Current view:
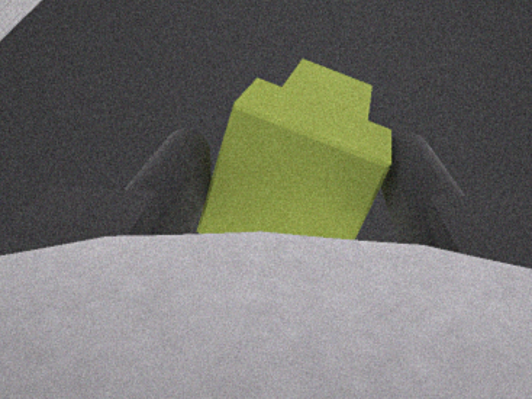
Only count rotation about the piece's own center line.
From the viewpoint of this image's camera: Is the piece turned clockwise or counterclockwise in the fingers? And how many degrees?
Clockwise, 18 deg

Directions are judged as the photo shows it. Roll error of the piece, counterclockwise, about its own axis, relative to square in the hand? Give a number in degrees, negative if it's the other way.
-18

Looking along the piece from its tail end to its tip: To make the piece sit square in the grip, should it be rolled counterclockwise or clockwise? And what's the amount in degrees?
Counterclockwise, 18 deg

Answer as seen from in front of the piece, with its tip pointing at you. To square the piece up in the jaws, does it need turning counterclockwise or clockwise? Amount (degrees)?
Clockwise, 18 deg
